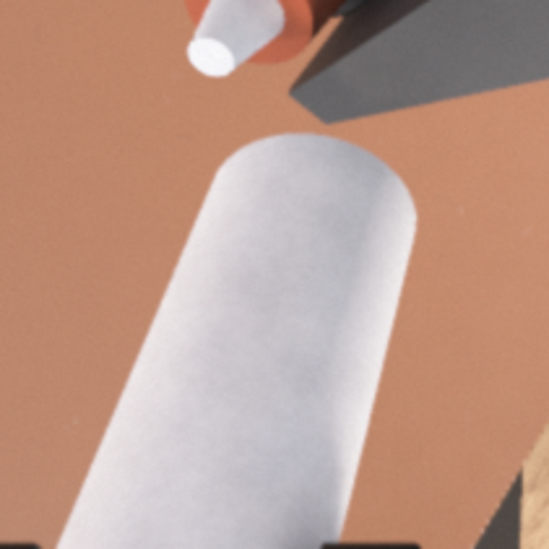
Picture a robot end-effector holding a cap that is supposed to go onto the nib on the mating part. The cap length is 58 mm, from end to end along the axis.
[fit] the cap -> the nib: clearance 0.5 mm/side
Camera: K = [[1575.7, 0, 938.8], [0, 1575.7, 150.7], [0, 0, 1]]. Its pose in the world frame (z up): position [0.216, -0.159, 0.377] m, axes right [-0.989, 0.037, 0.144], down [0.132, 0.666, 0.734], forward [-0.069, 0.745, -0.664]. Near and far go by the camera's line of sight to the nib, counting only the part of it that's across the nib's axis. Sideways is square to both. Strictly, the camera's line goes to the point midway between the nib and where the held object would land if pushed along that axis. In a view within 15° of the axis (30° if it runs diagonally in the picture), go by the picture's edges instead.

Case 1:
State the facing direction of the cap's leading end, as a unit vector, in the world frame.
[-0.02, 0.21, -0.98]
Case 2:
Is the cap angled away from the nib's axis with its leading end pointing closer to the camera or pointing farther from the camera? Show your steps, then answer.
Leading end at [315, 211]
30 mm back along its center line: [226, 478]
If it were straight, that would be at [148, 481]
The difference has a component of 32.9 px closer to the camera
At about 9.32 px/mm, that's 32.9 / 9.32 = 3.5 mm
Its tail end leans asin(3.5 / 30) = 7° that way, so its leading end points farther from the camera
Answer: Farther
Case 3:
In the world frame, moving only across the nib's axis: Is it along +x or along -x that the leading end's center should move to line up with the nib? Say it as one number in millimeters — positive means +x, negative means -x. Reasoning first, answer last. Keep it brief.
Move right ≈ -13.4 mm, along [-0.71, 0.64, 0.29]
Move farther from the camera ≈ -7.2 mm, along [0.67, 0.74, 0.03]
x: -13.4 × -0.71 + -7.2 × 0.67 = 4.7 mm
Answer: 4.7
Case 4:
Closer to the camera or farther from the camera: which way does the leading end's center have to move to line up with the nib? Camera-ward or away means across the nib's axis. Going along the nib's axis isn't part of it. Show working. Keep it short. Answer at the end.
Leading end at [315, 211], nib at [211, 57]
Gap along the axis ≈ 1.6 mm
Pushed straight on, it lands at [322, 199]
Its miss has a component of 65.3 px farther from the camera
Scale that way ≈ 9.01 px/mm
Offset = 65.3 / 9.01 = 7.2 mm
Answer: Closer
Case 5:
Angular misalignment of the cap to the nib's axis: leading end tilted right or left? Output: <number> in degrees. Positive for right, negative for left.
-8
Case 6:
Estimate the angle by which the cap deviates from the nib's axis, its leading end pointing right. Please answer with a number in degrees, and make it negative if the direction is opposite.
-8
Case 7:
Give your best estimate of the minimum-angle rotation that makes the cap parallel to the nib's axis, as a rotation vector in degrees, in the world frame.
[0, 10, 2]
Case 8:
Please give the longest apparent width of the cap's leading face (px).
207 px
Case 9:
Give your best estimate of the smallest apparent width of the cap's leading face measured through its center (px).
150 px
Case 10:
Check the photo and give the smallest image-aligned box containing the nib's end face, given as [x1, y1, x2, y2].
[188, 38, 233, 76]
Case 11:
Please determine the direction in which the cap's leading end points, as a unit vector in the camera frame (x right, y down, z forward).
[-0.12, -0.58, 0.81]
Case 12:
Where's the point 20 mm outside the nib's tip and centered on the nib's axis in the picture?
[85, 212]
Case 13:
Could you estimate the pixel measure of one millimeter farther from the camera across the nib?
9.4
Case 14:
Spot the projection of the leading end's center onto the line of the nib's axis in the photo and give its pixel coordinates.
[202, 68]
